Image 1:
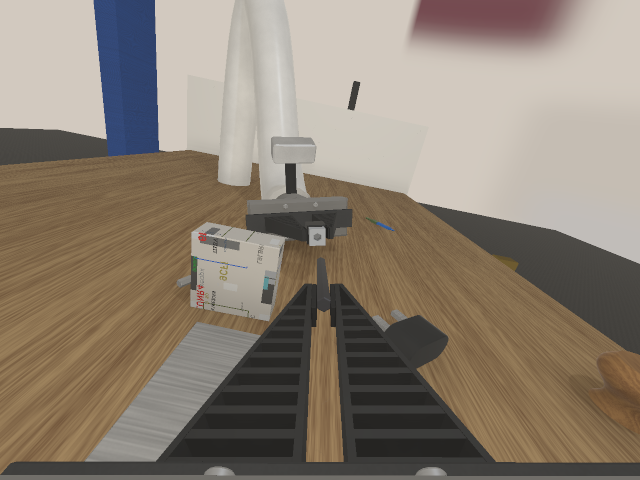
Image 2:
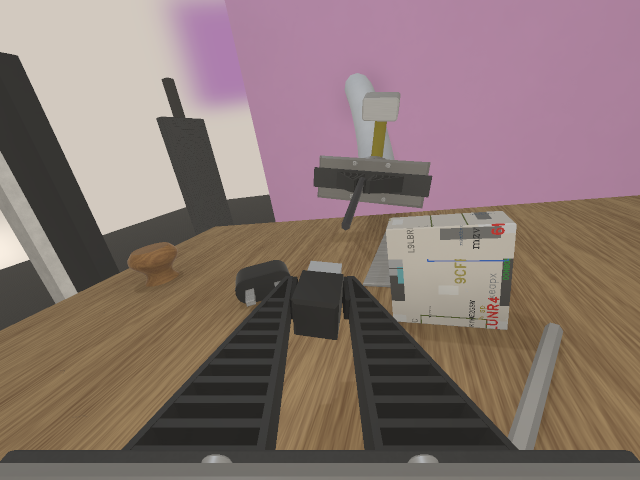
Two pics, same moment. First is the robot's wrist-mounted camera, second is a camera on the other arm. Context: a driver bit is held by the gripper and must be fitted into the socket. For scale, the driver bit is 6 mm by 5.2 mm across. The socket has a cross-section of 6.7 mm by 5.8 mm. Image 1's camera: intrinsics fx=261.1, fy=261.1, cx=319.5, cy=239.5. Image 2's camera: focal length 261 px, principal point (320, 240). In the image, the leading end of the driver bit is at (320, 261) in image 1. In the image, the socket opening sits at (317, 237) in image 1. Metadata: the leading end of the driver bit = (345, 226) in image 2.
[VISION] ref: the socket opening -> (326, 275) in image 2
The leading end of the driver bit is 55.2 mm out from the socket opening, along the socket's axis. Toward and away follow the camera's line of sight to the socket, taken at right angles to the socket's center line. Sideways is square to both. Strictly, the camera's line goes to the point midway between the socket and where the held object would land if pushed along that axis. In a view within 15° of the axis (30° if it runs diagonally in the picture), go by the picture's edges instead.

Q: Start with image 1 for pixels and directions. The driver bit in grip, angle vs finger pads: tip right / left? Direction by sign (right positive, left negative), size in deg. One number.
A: -1.3
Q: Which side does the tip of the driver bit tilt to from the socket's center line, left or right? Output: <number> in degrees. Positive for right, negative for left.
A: +3.1
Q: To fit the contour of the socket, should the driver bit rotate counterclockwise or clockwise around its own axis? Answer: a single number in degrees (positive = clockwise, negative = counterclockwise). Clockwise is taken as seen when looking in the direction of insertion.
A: -0.6
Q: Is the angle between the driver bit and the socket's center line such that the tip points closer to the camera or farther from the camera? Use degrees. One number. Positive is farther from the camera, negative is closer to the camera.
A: +9.3
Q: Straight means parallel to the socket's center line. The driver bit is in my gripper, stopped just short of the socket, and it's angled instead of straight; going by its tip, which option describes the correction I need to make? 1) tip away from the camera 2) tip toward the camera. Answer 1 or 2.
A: 2
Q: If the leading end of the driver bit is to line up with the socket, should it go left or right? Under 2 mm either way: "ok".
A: right
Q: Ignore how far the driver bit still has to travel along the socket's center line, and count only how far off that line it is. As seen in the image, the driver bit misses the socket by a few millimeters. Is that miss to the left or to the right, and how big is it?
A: To the left, 4.5 mm
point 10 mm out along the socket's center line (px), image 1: (318, 240)
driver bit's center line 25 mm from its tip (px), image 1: (321, 271)
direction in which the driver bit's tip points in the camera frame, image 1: [-0.01, -0.13, 0.99]
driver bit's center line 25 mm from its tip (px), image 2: (352, 207)
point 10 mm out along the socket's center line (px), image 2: (329, 263)
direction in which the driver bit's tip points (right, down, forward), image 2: [-0.27, 0.58, -0.77]
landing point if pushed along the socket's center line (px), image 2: (335, 279)
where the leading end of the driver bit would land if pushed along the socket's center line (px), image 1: (312, 239)
